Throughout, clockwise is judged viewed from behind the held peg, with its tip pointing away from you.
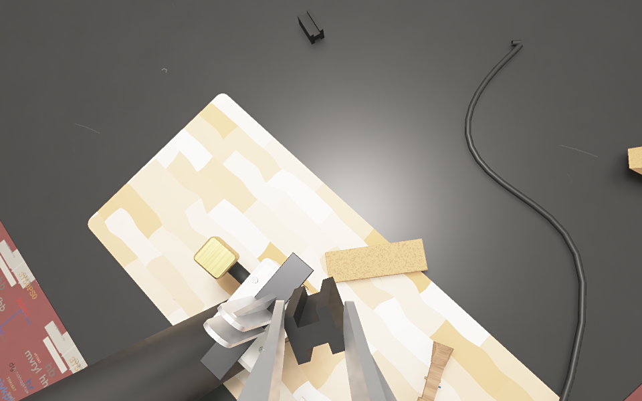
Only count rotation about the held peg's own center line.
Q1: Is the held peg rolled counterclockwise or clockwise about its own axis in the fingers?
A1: counterclockwise

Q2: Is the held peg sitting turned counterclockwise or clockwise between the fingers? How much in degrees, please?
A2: 20.9° counterclockwise
